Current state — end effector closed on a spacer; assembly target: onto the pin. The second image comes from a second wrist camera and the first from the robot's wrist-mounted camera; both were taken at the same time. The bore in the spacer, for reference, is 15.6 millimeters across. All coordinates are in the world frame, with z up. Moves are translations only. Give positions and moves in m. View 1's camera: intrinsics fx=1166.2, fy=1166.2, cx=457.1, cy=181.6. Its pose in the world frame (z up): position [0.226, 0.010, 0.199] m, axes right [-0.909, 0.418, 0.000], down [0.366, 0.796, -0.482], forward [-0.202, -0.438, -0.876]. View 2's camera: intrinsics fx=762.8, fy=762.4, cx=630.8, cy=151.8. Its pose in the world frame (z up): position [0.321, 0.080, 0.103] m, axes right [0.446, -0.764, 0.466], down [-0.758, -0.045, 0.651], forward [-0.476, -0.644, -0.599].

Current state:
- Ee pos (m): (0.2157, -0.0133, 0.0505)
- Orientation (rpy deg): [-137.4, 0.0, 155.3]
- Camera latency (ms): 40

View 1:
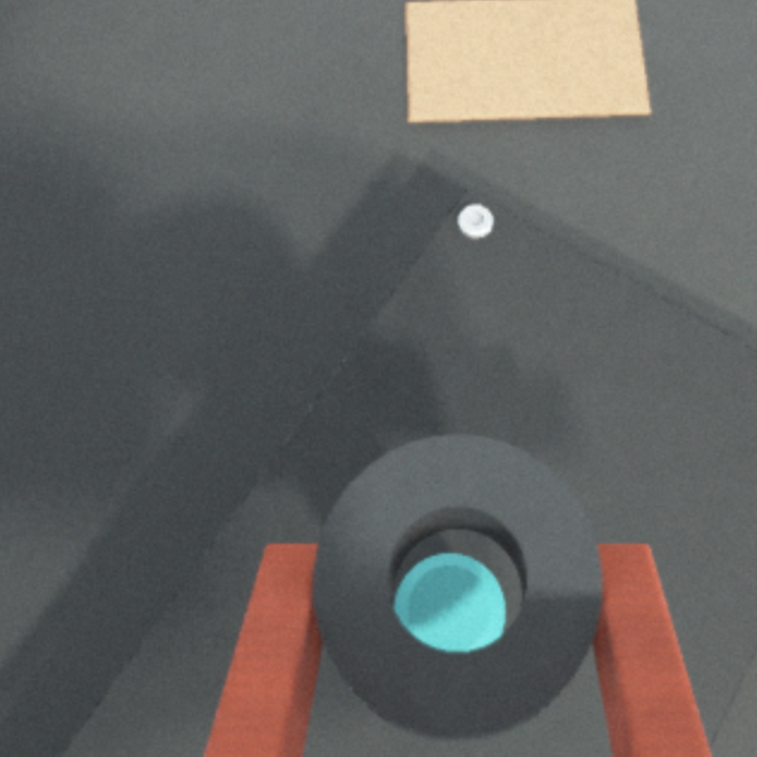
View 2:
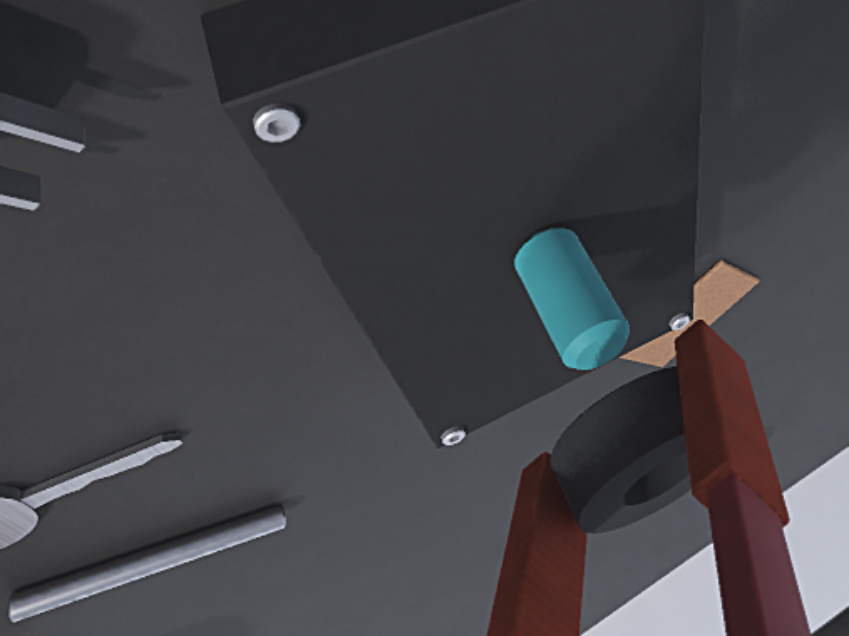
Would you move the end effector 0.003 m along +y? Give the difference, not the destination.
(0.0000, 0.0030, 0.0000)
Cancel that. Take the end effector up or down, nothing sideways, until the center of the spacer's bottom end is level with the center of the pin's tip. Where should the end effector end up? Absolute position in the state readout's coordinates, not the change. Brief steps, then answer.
Now at (0.2157, -0.0133, 0.0505)
Move by (0.0000, 0.0000, -0.0150)
x: 0.2157 + 0.0000 = 0.2157
y: -0.0133 + 0.0000 = -0.0133
z: 0.0505 - 0.0150 = 0.0355
Answer: (0.2157, -0.0133, 0.0355)
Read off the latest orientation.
[-137.4, 0.0, 155.3]
